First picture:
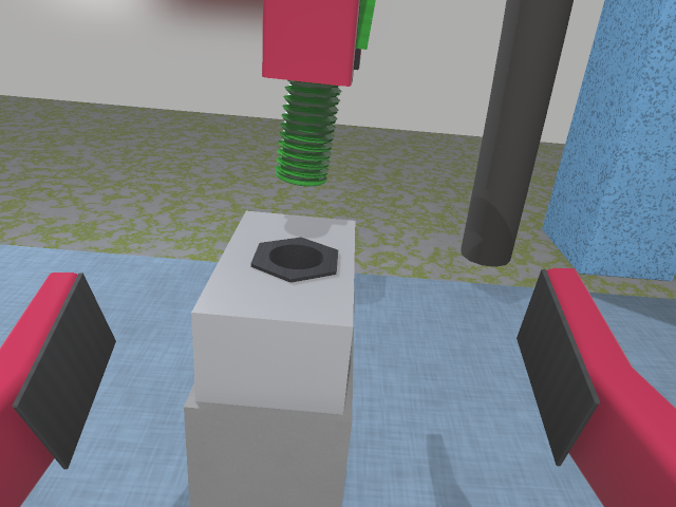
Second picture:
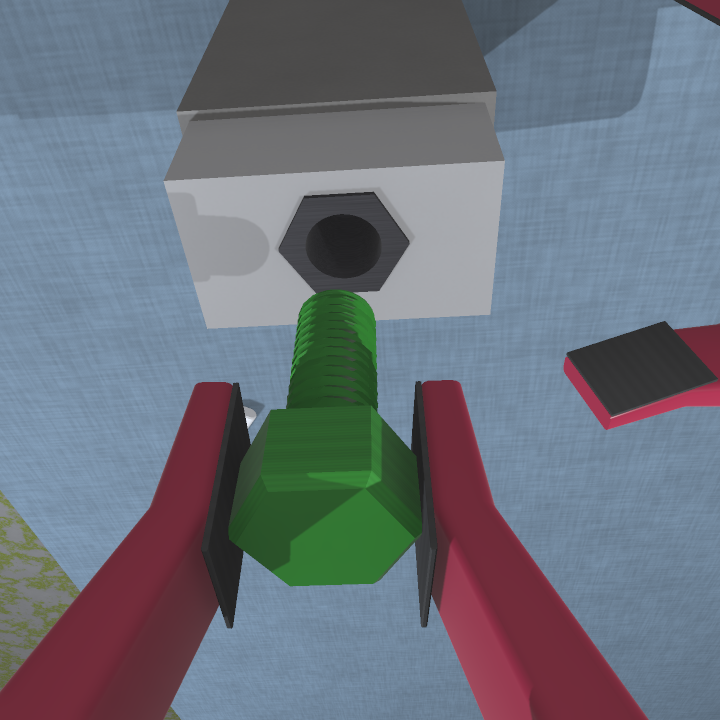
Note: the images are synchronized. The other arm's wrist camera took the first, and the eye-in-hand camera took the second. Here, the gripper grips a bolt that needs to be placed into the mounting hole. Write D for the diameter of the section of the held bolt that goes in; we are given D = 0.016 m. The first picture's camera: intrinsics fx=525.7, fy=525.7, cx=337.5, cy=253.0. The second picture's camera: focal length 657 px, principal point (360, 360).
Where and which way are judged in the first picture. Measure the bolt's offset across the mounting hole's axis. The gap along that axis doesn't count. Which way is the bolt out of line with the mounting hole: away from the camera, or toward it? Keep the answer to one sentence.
It is out of line away from the camera.
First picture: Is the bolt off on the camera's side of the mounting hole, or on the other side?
the other side
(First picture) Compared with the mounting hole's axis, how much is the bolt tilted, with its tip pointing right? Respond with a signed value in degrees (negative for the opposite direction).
-5
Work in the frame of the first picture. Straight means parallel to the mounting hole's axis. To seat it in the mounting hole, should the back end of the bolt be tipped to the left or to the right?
left
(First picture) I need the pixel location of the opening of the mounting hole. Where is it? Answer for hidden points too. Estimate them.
(296, 256)
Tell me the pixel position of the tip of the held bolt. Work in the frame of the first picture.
(300, 177)
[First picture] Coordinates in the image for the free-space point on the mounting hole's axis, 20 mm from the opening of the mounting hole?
(299, 197)
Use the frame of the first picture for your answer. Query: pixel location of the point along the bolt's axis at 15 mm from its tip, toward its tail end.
(307, 127)
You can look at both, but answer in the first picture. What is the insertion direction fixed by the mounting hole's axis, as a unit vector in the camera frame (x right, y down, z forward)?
[-0.08, 0.90, 0.44]
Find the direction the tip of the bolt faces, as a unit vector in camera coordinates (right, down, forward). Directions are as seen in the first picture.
[-0.16, 0.89, 0.43]
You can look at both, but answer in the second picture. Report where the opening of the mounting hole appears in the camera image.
(343, 247)
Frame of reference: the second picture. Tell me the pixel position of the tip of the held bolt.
(336, 320)
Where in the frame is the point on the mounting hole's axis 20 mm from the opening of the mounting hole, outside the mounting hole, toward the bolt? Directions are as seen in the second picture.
(342, 302)
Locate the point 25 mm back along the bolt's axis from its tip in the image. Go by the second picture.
(332, 405)
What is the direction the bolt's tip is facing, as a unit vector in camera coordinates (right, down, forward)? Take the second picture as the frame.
[0.01, -0.63, 0.78]
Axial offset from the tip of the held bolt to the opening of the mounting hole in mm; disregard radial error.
26 mm
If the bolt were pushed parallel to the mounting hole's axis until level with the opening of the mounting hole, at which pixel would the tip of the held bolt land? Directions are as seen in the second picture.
(339, 247)
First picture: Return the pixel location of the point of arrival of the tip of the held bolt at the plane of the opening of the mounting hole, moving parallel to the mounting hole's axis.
(296, 255)
